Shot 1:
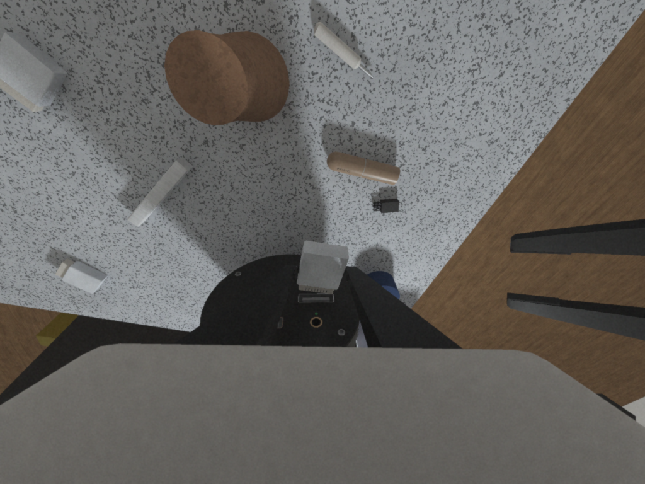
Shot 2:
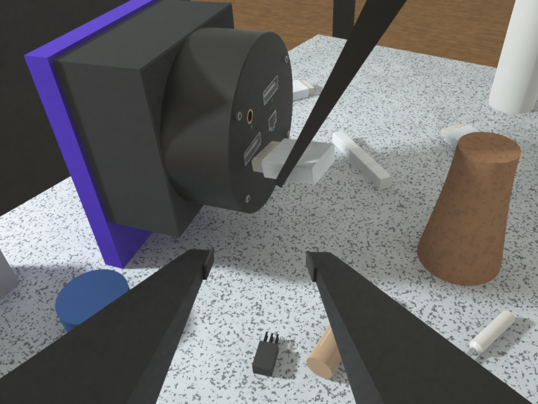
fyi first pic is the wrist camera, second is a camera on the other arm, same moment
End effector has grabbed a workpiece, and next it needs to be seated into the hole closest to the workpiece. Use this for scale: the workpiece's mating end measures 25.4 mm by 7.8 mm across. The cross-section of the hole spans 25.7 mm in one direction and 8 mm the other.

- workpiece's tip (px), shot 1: [315, 287]
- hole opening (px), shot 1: [316, 298]
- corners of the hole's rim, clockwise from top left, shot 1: [299, 294], [332, 293], [333, 301], [298, 302]
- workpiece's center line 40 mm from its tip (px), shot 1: [326, 250]
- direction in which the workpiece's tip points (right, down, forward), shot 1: [-0.19, 0.73, 0.66]
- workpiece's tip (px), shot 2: [262, 155]
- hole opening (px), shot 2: [252, 148]
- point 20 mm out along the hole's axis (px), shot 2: [284, 153]
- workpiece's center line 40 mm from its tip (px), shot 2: [323, 163]
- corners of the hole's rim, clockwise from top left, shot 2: [259, 132], [260, 143], [245, 165], [244, 153]
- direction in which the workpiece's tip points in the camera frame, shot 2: [-0.85, -0.16, 0.49]
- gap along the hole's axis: 6 mm
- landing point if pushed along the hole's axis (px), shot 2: [253, 154]
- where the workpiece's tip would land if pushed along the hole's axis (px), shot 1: [315, 293]

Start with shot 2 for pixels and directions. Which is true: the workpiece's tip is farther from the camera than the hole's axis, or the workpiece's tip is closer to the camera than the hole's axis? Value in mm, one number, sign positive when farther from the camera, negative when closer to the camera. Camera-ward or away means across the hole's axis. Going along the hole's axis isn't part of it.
3

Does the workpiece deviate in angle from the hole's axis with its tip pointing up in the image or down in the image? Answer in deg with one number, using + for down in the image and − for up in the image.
1.3

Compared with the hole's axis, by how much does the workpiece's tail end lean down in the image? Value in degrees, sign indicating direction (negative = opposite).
-1.3

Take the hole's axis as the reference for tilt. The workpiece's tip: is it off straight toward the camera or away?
Away, by 12.1°.

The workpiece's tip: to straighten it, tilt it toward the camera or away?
Toward, by 12.1°.

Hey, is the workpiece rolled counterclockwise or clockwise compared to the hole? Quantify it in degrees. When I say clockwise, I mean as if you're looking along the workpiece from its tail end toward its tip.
clockwise, 2.1 degrees

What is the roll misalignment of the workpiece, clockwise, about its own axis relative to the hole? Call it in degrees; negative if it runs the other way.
2.1
